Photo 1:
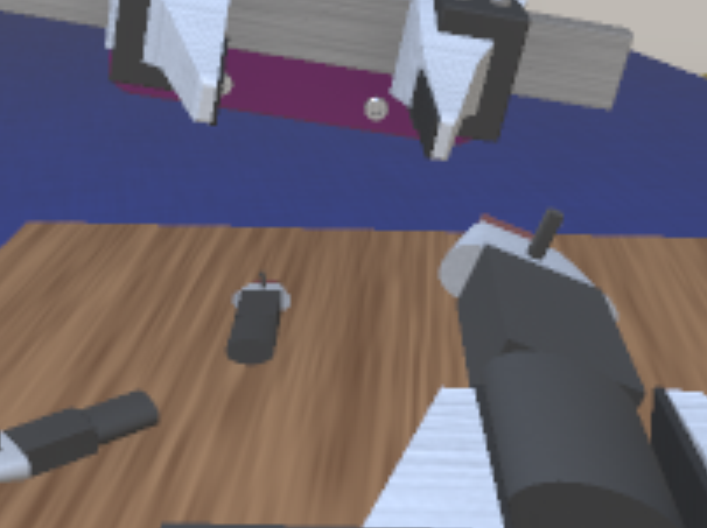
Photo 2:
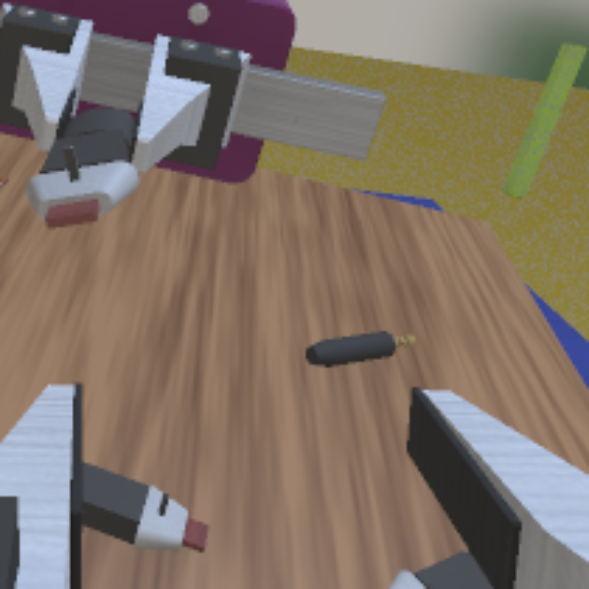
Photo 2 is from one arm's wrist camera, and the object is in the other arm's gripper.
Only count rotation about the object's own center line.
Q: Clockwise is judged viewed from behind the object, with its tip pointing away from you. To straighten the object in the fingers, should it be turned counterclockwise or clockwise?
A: counterclockwise
